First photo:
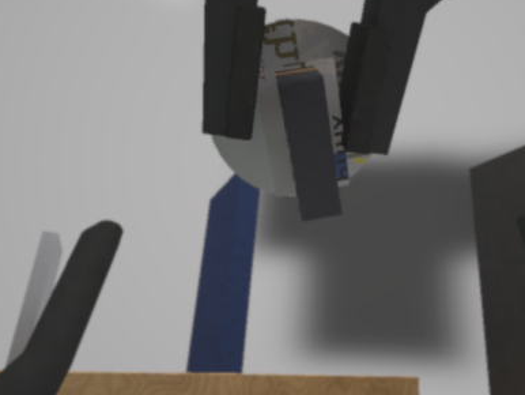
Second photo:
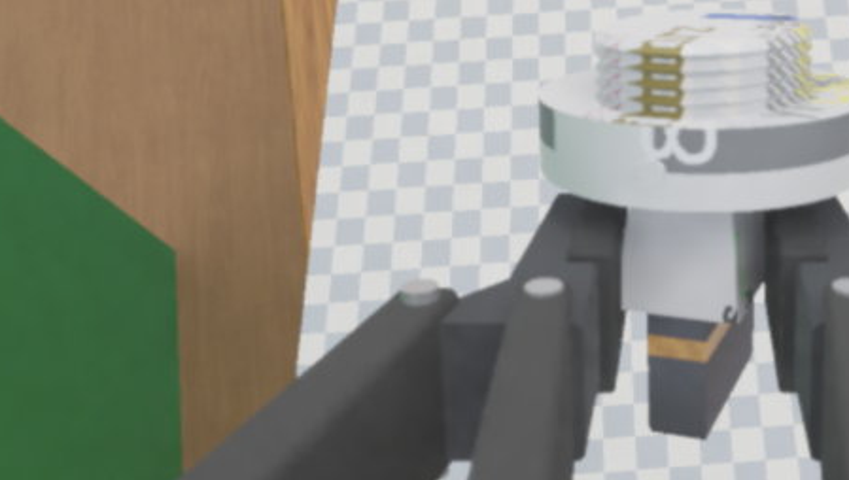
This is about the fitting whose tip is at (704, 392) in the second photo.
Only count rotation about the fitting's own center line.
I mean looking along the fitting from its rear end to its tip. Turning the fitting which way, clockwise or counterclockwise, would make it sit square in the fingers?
counterclockwise

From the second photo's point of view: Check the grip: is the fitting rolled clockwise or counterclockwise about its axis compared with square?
clockwise

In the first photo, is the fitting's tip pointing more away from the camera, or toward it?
toward

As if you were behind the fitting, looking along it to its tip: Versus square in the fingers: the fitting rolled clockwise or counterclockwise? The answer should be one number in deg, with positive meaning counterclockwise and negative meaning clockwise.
-17
